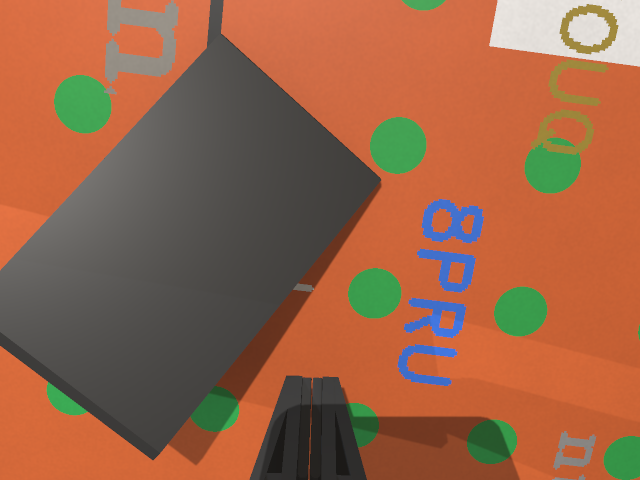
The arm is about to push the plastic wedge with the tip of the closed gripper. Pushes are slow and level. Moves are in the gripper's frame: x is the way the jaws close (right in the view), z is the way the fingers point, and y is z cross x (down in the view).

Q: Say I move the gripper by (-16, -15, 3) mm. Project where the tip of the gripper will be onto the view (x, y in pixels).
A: (227, 321)

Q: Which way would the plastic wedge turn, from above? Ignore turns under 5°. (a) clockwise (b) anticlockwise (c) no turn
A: c
